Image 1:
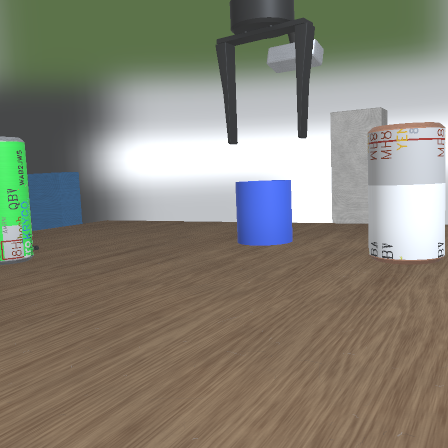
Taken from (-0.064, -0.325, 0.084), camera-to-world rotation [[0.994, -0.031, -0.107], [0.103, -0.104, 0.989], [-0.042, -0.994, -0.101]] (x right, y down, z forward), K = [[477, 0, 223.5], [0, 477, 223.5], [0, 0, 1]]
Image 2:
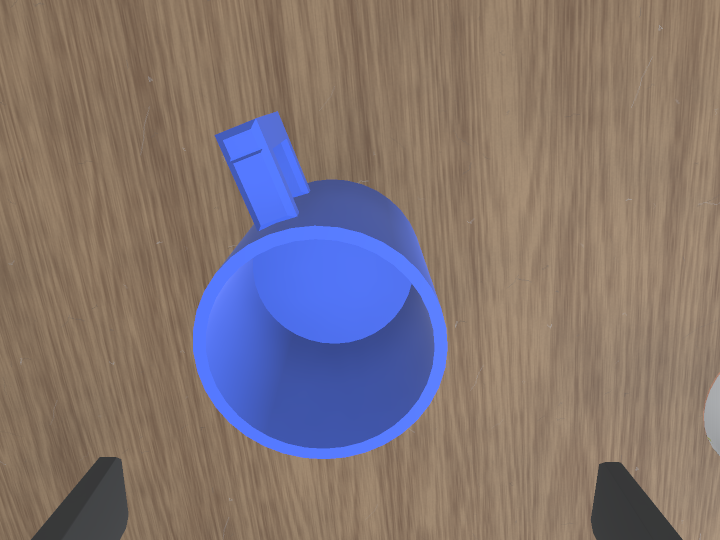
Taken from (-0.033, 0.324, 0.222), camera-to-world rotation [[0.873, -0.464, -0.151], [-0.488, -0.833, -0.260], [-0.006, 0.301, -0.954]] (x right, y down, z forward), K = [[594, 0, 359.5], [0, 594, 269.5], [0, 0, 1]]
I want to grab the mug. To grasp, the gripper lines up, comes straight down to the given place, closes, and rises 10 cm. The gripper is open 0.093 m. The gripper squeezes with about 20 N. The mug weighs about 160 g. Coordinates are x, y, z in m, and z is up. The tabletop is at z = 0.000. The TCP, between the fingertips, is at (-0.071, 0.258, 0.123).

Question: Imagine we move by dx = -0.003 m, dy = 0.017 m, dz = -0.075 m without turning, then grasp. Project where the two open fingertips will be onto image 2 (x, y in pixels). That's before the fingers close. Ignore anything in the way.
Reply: (177, 295) and (475, 298)

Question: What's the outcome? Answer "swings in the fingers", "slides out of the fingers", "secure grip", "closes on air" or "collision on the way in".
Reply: secure grip
